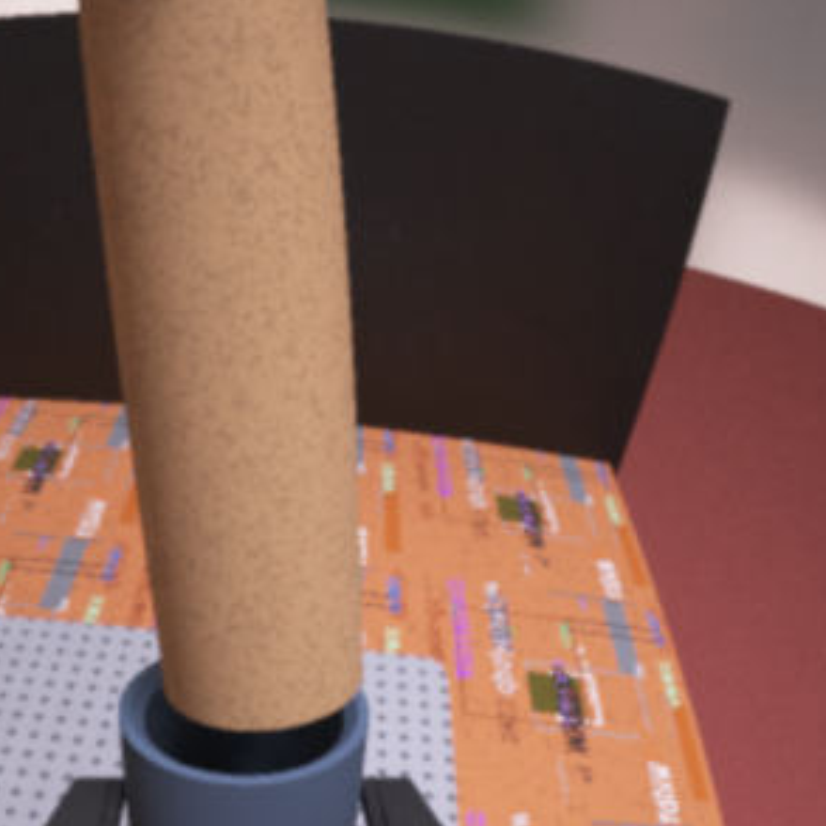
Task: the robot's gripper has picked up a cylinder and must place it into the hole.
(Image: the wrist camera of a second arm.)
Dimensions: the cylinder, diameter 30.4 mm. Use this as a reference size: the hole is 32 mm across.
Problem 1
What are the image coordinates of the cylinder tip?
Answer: (263, 674)
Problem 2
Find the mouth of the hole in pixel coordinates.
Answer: (244, 704)
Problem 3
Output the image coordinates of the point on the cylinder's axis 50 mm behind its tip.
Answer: (234, 342)
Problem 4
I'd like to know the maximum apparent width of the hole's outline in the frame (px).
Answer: 202 px
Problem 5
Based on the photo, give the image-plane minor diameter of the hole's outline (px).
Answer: 114 px
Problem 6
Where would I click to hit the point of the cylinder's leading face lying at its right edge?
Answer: (362, 668)
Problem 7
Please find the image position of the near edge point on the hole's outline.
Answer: (241, 767)
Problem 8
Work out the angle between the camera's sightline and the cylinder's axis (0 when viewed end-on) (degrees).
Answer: 60.1°
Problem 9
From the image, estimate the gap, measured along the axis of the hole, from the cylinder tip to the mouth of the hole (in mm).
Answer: 6.3 mm
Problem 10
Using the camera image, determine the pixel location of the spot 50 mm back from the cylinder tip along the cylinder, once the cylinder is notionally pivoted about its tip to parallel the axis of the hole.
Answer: (271, 343)
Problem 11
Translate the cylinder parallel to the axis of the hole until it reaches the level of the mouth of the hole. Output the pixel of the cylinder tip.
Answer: (262, 709)
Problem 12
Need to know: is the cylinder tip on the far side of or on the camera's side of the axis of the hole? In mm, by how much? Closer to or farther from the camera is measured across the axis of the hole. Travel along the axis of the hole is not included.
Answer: Camera's side, 1.2 mm
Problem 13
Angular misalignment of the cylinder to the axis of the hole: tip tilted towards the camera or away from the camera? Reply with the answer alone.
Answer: Towards
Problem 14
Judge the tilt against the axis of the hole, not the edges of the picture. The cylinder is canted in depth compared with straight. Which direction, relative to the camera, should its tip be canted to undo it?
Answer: Away from the camera
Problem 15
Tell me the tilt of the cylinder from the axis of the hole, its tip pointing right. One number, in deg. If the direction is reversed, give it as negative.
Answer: 5.5
